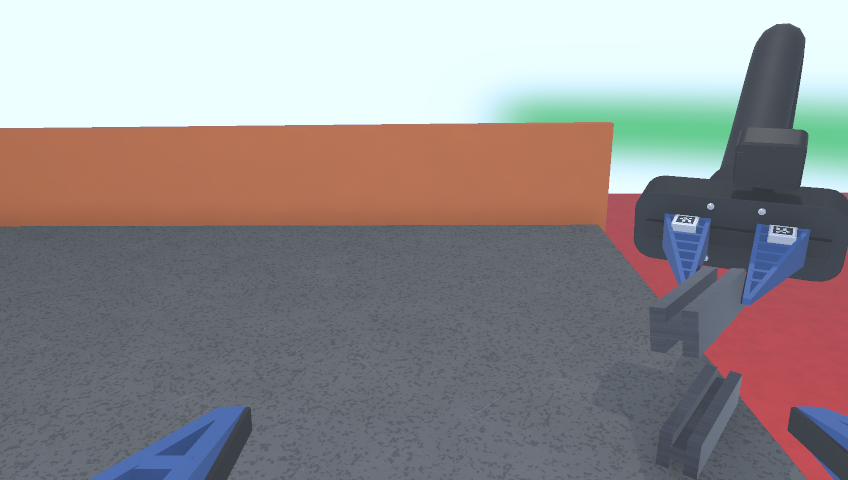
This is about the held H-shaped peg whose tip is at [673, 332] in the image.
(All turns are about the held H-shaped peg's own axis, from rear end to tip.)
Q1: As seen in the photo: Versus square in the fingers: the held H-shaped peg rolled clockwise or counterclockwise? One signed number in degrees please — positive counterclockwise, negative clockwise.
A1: 8

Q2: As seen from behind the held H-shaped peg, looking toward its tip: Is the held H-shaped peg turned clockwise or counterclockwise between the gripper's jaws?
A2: clockwise

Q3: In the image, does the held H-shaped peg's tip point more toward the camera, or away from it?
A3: toward

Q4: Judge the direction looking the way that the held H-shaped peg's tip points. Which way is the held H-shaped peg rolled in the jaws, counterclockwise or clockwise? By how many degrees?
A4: clockwise, 8 degrees

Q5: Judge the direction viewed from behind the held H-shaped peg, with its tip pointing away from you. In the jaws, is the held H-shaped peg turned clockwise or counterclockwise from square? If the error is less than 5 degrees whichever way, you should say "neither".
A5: clockwise
